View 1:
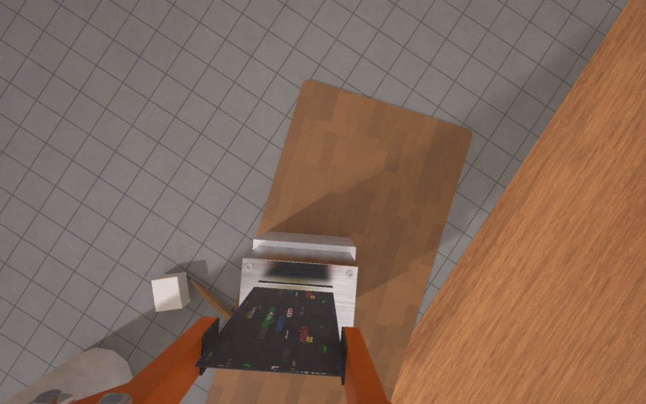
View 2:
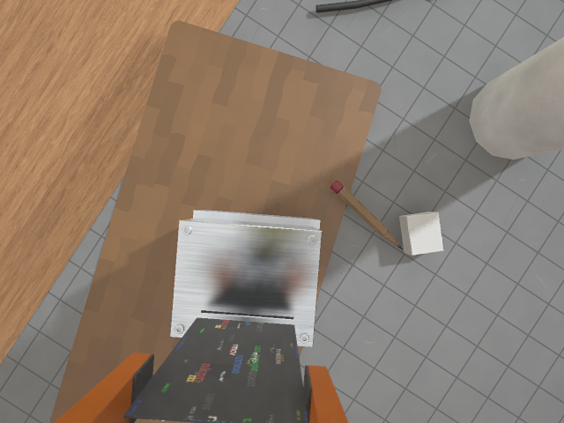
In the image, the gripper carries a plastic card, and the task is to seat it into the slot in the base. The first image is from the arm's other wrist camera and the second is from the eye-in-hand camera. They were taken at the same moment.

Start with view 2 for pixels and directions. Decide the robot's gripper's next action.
It's lined up and straight, so slide it straight in.
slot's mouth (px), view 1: (295, 284)
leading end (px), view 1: (293, 290)
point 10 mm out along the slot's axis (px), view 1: (294, 289)
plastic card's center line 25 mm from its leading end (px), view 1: (289, 304)
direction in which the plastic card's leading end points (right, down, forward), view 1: [-0.01, -0.01, 1.00]
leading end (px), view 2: (245, 321)
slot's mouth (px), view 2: (247, 315)
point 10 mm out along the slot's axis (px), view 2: (246, 320)
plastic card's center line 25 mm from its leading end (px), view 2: (240, 339)
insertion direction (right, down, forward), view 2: [-0.01, 0.00, 1.00]
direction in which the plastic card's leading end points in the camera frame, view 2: [-0.01, -0.01, 1.00]
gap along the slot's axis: 12 mm
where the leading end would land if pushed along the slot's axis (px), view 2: (247, 314)
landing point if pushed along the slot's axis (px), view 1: (295, 284)
